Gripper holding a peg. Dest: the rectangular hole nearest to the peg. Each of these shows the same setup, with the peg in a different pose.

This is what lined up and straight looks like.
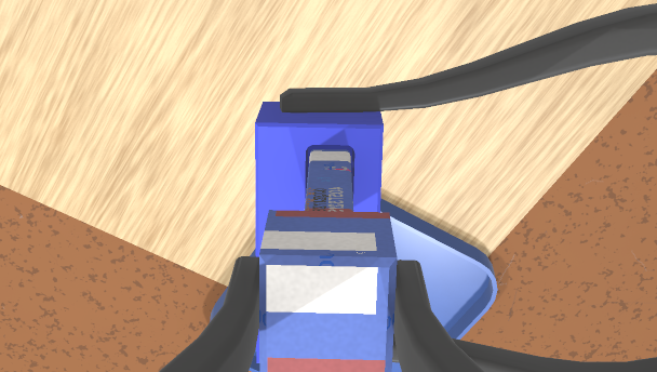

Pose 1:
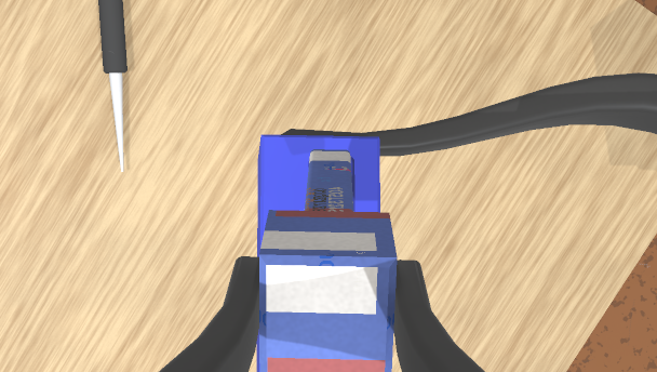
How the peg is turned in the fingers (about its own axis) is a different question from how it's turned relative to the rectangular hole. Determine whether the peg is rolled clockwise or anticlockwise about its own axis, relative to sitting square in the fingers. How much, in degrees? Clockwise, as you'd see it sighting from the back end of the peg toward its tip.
0 deg
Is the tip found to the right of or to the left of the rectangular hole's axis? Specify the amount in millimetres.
1.5 mm left
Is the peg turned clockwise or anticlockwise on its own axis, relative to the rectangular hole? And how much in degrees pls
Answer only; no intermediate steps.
0 deg
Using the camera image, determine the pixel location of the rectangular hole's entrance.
(331, 187)
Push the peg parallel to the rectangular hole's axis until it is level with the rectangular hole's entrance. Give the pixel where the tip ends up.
(324, 191)
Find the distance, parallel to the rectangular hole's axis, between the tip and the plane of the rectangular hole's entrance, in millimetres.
Can't tell exactly when looking along the axis: probably 5 to 26 mm. A side view would help.

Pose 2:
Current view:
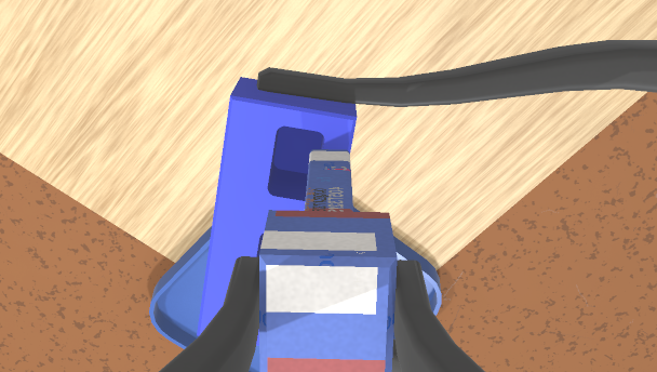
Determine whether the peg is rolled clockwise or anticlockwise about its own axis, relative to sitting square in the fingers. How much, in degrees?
0 deg
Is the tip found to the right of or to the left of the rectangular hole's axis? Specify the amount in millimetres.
6.8 mm right
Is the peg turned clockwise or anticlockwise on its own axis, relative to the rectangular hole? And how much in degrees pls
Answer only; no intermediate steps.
9 deg anticlockwise
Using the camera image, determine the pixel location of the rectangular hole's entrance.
(295, 164)
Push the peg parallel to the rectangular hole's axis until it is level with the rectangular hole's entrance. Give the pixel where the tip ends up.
(329, 179)
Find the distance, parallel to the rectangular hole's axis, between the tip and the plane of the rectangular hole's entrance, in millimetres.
Can't tell exactly when looking along the axis: probably 0 to 17 mm. A side view would help.

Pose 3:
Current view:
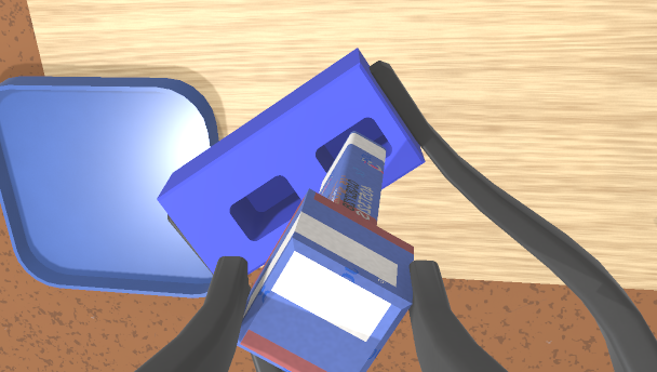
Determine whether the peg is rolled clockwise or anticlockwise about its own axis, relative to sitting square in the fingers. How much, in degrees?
28 deg clockwise
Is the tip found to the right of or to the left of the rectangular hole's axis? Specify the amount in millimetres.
0.1 mm left
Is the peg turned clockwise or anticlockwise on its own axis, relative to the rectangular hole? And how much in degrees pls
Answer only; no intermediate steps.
27 deg anticlockwise
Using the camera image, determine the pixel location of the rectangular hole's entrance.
(353, 152)
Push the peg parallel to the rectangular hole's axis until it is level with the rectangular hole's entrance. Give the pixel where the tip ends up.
(353, 151)
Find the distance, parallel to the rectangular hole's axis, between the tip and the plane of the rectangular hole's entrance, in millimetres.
Can't tell exactly when looking along the axis: probably 8 to 28 mm. A side view would help.

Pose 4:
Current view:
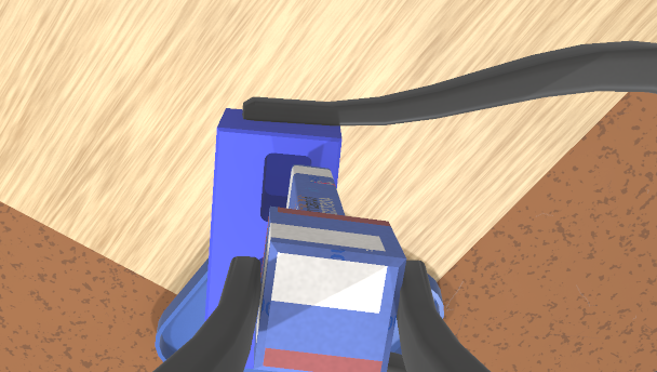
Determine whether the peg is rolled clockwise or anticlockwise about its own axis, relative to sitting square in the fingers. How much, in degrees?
7 deg clockwise
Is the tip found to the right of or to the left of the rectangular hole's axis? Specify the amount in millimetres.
4.3 mm right
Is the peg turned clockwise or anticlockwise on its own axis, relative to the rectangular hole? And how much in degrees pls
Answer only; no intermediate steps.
3 deg clockwise
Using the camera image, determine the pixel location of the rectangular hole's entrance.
(286, 189)
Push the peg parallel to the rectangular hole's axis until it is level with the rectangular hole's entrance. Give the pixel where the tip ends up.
(307, 192)
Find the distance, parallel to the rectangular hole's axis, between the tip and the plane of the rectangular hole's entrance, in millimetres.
Can't tell exactly when looking along the axis: probably 0 to 20 mm. A side view would help.

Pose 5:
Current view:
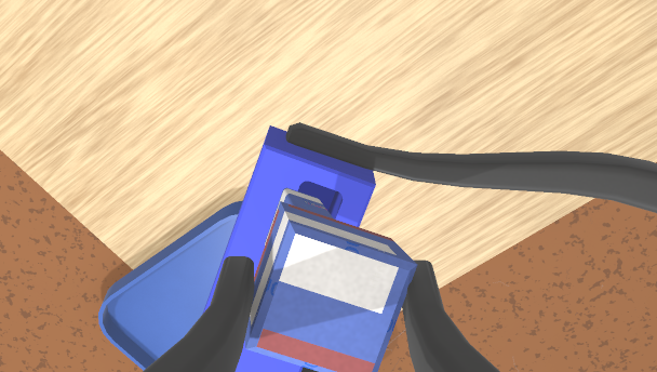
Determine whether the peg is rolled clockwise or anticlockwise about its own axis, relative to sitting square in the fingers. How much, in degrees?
18 deg clockwise
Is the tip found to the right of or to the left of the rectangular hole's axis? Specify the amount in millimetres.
3.9 mm left
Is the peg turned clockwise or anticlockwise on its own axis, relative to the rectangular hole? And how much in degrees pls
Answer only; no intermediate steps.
1 deg anticlockwise
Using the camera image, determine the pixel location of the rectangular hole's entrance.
(312, 217)
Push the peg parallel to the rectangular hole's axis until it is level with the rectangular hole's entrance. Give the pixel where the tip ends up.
(294, 205)
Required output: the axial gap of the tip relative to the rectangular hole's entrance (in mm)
12.5

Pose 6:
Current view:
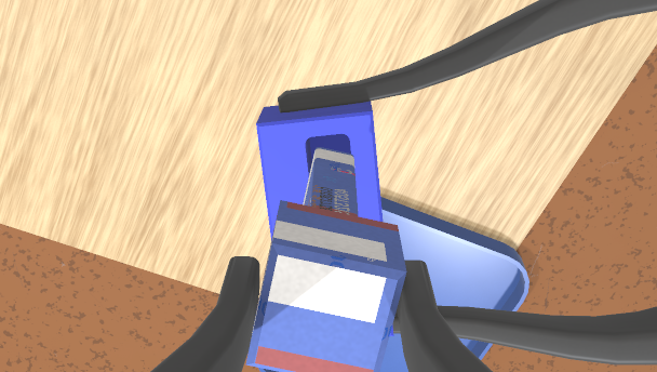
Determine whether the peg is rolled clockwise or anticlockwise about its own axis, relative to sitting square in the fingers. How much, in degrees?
11 deg clockwise
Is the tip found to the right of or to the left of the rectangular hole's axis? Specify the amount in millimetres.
0.2 mm left
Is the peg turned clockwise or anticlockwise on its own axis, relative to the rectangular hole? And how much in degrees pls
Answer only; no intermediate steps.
19 deg clockwise
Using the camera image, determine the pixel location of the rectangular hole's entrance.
(330, 168)
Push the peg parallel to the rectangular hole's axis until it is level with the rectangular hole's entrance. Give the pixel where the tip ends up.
(329, 161)
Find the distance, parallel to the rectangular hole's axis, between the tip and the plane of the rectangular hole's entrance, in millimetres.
Can't tell exactly when looking along the axis: probably 13 to 35 mm. A side view would help.

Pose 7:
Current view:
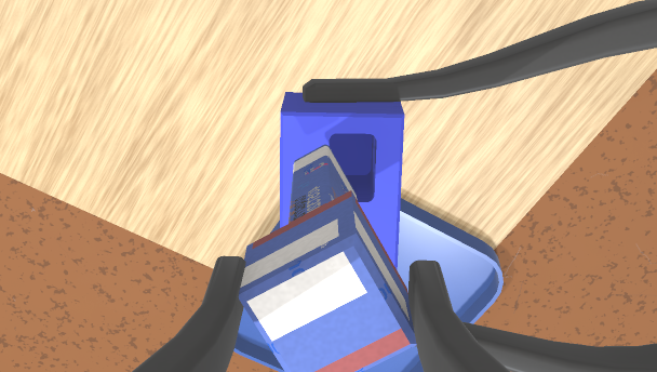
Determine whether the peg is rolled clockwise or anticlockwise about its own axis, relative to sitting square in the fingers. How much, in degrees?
30 deg anticlockwise
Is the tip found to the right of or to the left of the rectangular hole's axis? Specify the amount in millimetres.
5.3 mm left
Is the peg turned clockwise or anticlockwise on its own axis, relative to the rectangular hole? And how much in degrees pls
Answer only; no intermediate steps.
30 deg anticlockwise
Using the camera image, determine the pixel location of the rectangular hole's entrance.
(352, 168)
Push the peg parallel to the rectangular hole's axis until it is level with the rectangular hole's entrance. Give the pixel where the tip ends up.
(325, 169)
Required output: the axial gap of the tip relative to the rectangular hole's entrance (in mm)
7.2
